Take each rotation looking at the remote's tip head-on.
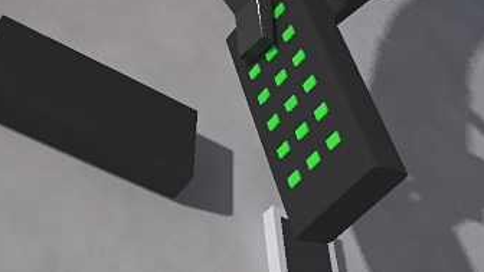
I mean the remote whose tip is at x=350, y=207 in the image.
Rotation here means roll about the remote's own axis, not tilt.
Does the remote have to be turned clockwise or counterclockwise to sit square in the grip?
counterclockwise
